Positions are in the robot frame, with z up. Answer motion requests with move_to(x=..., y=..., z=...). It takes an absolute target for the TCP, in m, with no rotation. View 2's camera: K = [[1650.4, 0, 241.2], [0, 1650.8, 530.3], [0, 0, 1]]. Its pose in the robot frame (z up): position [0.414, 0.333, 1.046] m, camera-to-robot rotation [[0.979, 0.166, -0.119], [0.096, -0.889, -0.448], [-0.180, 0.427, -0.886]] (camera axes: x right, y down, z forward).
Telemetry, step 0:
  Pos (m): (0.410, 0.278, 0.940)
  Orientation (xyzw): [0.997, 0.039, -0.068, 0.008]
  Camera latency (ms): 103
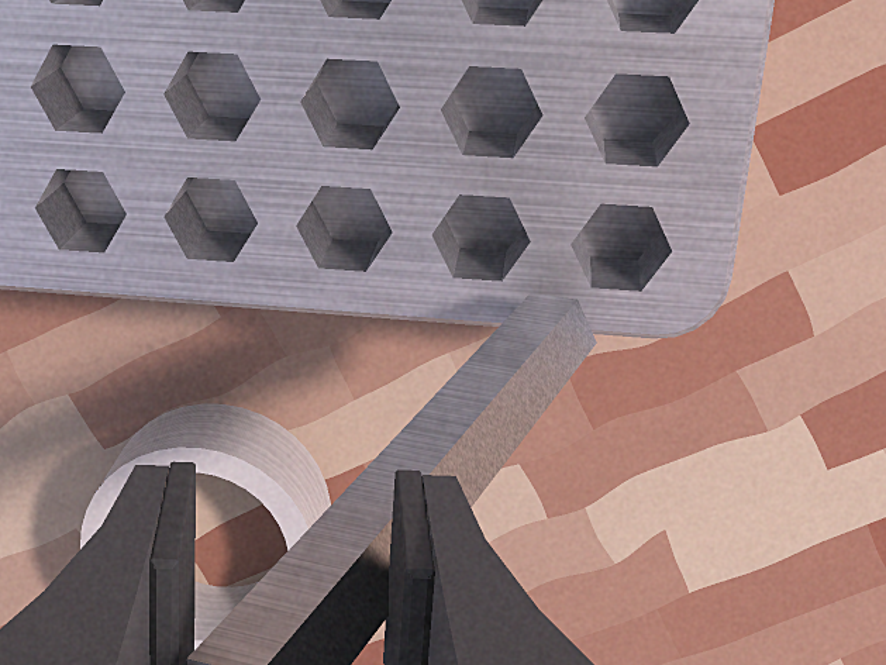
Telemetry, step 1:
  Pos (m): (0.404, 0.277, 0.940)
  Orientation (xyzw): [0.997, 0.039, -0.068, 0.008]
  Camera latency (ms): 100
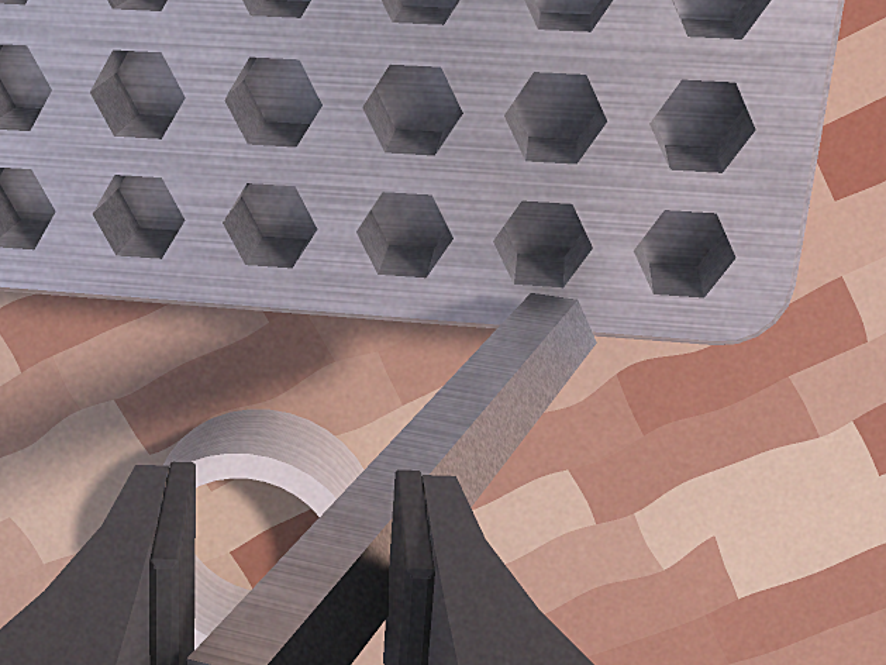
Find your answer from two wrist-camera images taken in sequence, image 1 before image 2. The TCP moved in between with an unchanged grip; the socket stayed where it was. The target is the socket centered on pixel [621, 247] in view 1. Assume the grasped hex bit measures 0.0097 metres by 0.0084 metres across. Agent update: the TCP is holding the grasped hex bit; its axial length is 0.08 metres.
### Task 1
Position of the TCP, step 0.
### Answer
(0.410, 0.278, 0.940)

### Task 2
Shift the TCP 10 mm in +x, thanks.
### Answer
move_to(x=0.414, y=0.277, z=0.940)
